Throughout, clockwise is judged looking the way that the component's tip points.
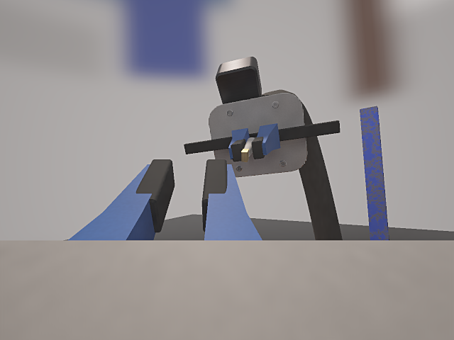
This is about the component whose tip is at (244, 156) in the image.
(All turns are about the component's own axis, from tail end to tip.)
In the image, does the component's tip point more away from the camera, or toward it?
Toward
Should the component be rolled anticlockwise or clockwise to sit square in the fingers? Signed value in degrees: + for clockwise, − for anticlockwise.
9
